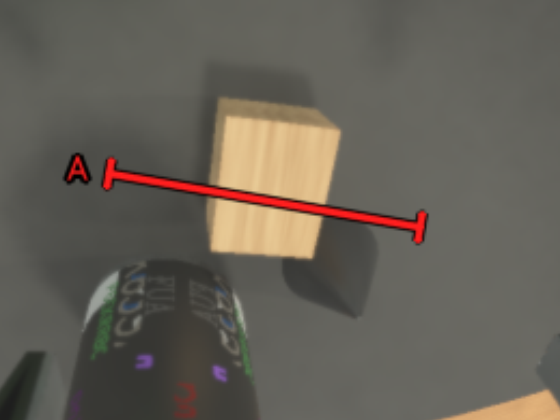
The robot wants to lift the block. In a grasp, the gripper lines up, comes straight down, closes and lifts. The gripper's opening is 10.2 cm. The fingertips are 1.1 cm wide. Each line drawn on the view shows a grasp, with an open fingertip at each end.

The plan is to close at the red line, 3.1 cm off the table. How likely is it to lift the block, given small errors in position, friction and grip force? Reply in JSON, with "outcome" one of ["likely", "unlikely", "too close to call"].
{"outcome": "unlikely"}
